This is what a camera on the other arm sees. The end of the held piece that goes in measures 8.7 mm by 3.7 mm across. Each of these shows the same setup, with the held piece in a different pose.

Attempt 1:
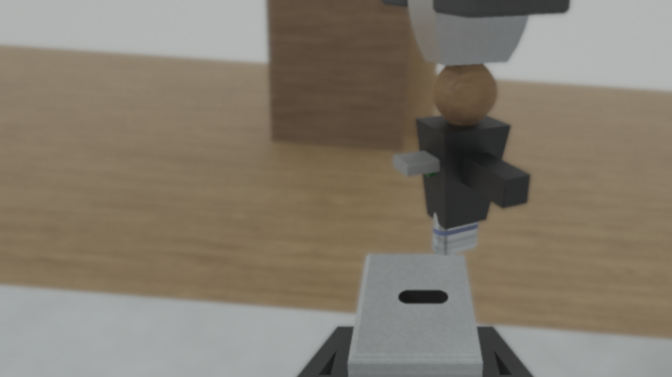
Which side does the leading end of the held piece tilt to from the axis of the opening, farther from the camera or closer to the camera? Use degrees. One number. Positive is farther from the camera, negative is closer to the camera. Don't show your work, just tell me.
-2

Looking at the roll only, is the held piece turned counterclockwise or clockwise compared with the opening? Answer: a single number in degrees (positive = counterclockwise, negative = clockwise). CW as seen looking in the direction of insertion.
28

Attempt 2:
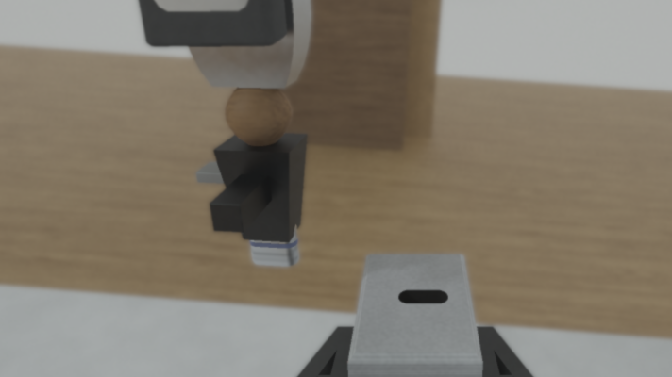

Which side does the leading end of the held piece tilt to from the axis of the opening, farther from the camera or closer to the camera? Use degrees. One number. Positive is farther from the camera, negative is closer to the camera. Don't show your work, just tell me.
0

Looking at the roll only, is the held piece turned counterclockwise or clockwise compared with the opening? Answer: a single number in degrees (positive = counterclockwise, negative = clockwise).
-6

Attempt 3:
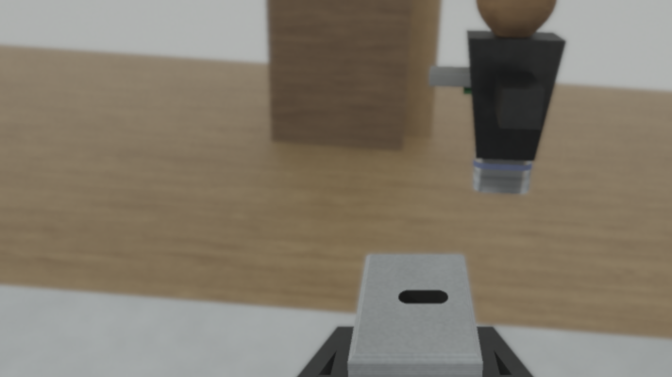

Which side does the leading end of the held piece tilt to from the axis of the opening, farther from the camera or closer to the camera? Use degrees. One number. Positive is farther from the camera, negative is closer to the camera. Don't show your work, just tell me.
0

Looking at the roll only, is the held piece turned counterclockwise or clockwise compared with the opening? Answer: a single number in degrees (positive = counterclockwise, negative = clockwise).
-5

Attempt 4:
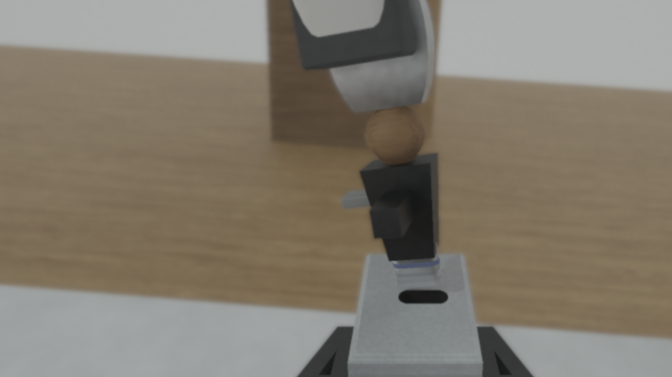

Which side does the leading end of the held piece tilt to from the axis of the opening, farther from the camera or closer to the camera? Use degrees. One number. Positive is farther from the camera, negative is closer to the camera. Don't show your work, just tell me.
-11

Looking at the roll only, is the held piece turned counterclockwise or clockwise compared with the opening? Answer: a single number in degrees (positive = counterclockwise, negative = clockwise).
-10

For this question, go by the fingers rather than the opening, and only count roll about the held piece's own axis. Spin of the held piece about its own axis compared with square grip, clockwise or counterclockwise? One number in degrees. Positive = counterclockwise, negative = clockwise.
0

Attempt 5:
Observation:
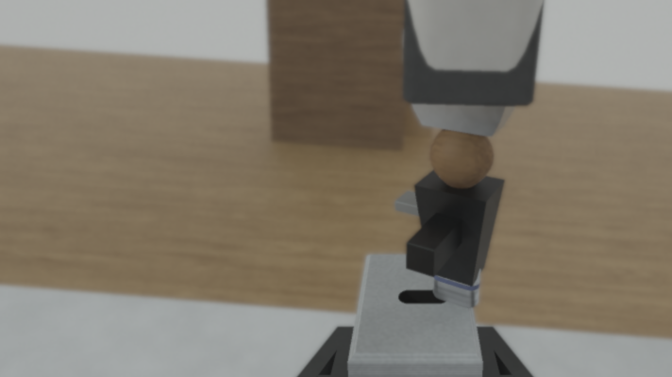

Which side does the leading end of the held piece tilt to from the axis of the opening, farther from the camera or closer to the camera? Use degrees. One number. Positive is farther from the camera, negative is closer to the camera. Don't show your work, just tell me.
0

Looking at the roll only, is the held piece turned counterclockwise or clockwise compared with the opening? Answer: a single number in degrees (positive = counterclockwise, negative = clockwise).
-28

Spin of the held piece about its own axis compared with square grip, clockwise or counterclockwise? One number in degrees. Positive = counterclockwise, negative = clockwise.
-28

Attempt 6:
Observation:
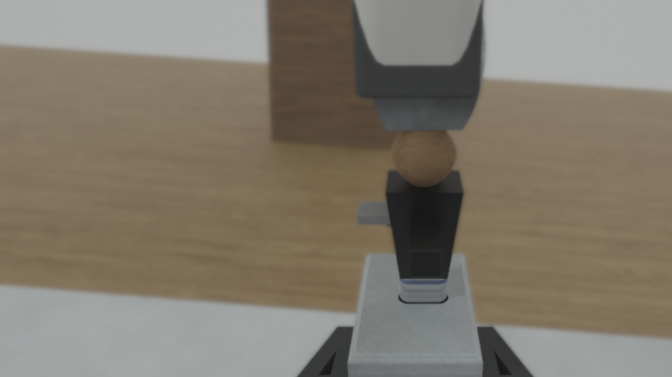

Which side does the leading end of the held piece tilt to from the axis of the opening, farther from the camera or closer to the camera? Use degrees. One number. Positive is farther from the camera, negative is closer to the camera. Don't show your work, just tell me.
0

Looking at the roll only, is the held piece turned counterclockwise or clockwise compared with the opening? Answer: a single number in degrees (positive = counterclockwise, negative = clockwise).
0

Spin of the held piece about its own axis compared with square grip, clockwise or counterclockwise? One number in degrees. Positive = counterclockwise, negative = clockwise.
0

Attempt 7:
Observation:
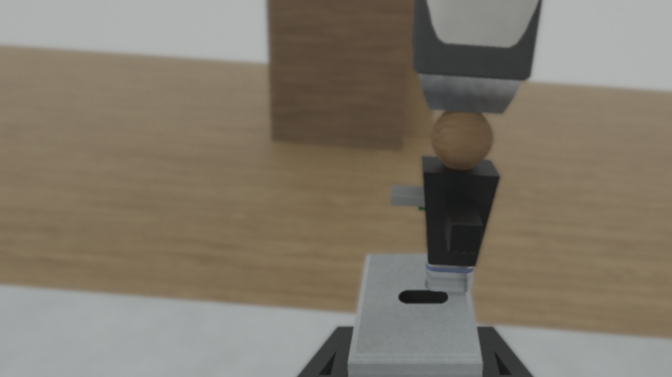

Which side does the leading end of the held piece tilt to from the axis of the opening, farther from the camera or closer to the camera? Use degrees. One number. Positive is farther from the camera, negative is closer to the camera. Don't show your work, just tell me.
-5

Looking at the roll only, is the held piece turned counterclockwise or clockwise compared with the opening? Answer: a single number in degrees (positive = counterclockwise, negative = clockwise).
1

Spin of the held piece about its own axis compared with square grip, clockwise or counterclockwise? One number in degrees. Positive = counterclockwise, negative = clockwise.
0
